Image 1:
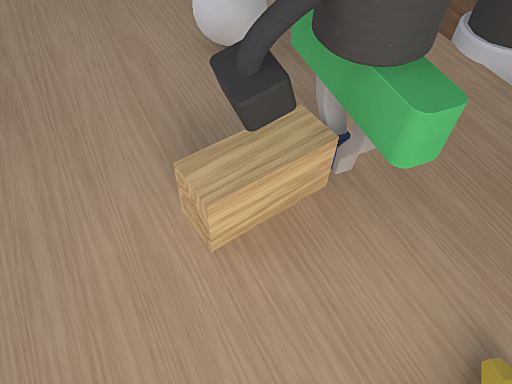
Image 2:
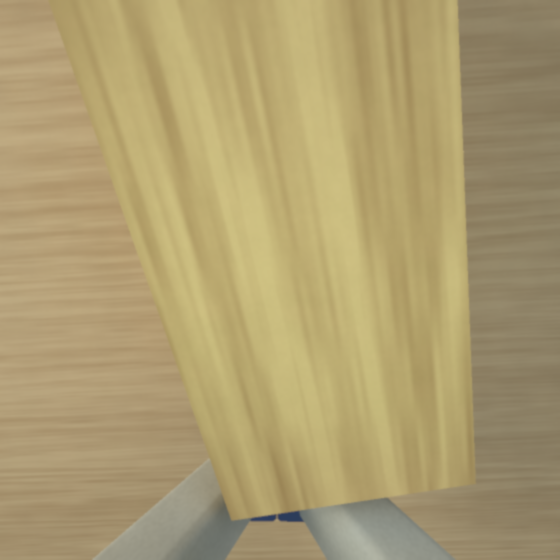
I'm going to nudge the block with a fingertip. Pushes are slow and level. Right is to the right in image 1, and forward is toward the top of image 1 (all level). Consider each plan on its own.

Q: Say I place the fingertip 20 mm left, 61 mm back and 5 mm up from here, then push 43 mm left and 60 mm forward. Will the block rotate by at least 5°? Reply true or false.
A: true

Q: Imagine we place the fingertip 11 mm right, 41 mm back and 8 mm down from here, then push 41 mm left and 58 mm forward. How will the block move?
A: It slides, and turns counterclockwise by about 45° (seen from above).
